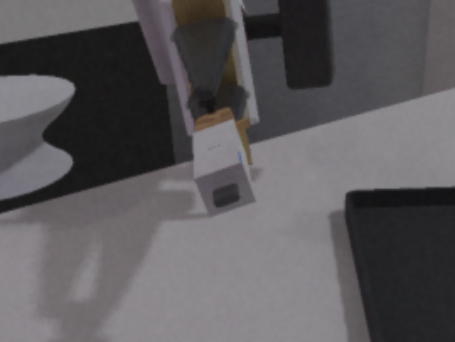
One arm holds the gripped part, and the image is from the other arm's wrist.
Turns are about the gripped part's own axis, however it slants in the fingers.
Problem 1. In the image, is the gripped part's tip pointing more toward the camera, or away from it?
toward

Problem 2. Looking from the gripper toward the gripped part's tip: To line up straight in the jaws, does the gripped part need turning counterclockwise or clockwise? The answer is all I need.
counterclockwise

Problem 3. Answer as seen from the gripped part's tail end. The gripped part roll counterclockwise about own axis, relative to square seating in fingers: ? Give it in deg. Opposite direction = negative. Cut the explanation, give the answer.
-9
